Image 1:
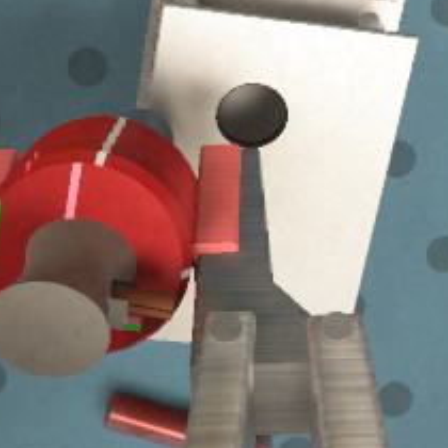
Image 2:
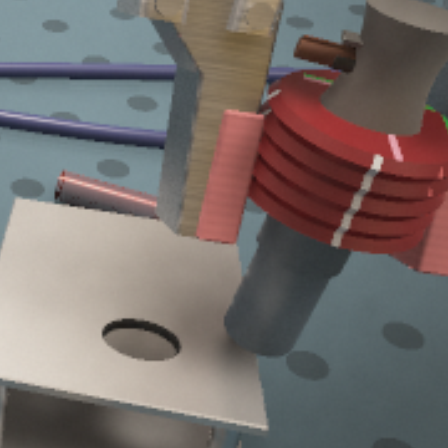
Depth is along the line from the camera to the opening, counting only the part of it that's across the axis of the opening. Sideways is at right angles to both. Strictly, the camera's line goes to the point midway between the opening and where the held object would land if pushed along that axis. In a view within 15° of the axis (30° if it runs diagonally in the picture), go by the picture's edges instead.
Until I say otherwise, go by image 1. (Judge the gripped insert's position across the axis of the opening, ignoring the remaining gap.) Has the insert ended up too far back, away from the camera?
Yes
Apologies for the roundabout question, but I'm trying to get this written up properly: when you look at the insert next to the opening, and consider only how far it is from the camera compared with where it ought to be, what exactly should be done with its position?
Move it closer to the camera
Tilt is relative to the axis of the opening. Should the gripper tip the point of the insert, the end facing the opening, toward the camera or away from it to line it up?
Toward the camera
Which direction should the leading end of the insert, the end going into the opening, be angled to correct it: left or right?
left
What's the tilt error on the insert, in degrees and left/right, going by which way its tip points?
7° right
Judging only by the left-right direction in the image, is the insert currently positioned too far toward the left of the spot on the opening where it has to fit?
Yes
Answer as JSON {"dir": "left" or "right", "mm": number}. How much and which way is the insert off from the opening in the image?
{"dir": "left", "mm": 22.7}
